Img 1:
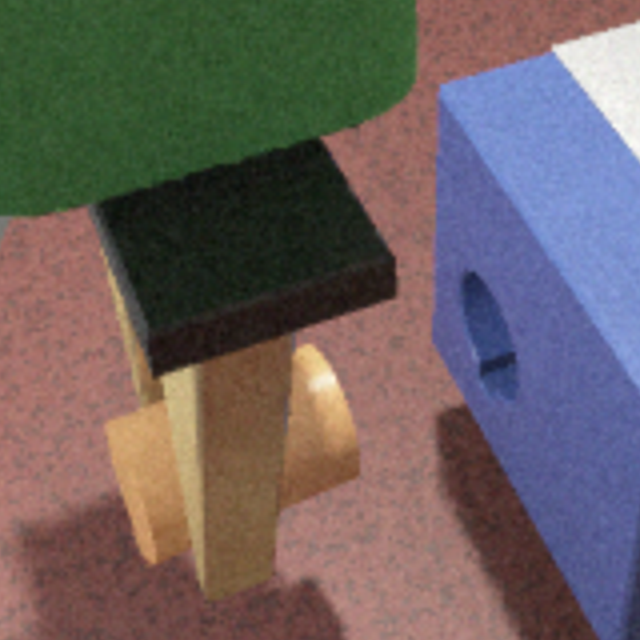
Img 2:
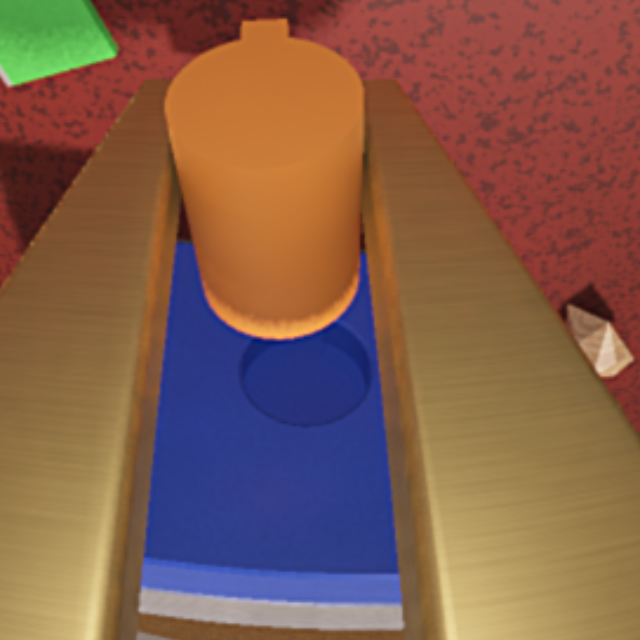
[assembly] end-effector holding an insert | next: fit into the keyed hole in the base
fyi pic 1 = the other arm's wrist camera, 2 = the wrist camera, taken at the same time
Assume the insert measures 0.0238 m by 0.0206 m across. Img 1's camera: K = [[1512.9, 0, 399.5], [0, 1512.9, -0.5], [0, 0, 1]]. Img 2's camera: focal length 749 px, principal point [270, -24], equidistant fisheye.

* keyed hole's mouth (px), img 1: [487, 336]
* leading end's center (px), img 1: [330, 411]
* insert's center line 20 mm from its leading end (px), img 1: [203, 462]
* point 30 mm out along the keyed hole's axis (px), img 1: [307, 399]
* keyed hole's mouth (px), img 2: [306, 366]
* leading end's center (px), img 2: [280, 272]
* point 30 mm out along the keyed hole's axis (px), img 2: [314, 257]
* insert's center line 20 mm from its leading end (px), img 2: [270, 169]
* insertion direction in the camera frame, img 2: [0.00, 0.85, 0.52]
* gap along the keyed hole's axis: 27.9 mm
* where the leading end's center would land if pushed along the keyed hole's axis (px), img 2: [278, 371]
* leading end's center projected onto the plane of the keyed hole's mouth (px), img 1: [499, 351]
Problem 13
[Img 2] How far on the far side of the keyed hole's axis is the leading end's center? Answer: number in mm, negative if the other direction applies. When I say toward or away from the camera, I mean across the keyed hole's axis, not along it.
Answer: -1.1
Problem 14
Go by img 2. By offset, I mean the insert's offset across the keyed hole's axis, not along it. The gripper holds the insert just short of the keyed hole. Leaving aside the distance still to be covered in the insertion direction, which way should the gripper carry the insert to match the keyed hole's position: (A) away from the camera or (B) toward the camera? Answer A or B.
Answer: A
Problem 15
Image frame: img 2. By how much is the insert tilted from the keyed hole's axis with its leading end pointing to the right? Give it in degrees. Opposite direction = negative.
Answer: 4
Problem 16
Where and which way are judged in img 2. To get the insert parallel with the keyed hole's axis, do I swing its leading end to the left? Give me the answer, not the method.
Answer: yes
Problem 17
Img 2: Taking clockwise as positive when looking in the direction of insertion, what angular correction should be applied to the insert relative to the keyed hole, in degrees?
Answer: 4°
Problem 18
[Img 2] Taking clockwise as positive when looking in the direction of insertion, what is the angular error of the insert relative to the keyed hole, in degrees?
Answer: -4°
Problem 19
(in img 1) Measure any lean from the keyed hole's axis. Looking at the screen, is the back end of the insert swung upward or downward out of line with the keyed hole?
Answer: downward
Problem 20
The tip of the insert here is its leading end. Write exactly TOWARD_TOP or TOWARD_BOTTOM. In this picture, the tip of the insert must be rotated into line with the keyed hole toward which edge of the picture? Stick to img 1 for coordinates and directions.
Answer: TOWARD_BOTTOM
